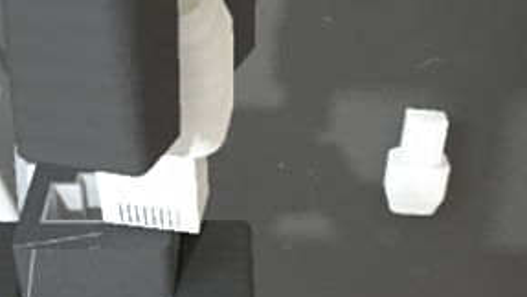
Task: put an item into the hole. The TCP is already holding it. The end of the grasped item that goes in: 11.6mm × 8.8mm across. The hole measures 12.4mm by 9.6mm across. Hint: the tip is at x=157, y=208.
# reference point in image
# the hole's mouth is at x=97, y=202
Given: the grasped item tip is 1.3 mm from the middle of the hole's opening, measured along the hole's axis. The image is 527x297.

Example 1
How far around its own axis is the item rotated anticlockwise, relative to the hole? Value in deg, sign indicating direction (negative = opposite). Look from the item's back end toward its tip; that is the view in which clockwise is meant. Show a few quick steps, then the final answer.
Across its tip, its midline runs from x=111, y=202 to x=203, y=213
Matched to the hole, that would run from x=110, y=208 to x=204, y=207
So it's rolled about 10° clockwise
Answer: -10

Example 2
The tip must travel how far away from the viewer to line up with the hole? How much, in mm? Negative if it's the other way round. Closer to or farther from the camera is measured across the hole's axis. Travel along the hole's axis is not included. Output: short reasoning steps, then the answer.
Tip at x=157, y=208, hole at x=97, y=202
Gap along the axis ≈ 1.3 mm
Pushed straight in, it lands at x=157, y=216
Its miss has a component of 19.8 px toward the viewer
Scale that way ≈ 4.82 px/mm
Offset = 19.8 / 4.82 = 4.1 mm
Answer: +4.1

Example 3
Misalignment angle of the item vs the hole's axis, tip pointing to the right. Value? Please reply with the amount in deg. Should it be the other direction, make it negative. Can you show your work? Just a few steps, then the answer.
Tip at x=157, y=208
10 mm back along its center line: x=150, y=149
If it were straight, that would be at x=152, y=140
The difference has a component of 3.1 px to the left
At about 8.65 px/mm, that's 3.1 / 8.65 = 0.4 mm
Its back end leans asin(0.4 / 10) = 2° that way, so its tip points to the right
Answer: +2

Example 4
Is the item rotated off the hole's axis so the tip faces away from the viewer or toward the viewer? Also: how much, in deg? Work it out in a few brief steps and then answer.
If it were straight, the item would be seen about 53° from end-on
It's seen about 43° from end-on
Its back end leans 53 - 43 = 10° toward the viewer, so its tip points away from the viewer
Answer: away, 10 degrees

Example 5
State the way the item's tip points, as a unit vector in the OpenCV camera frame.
[0.01, 0.65, 0.76]

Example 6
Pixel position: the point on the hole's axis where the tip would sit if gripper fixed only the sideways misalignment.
x=96, y=194
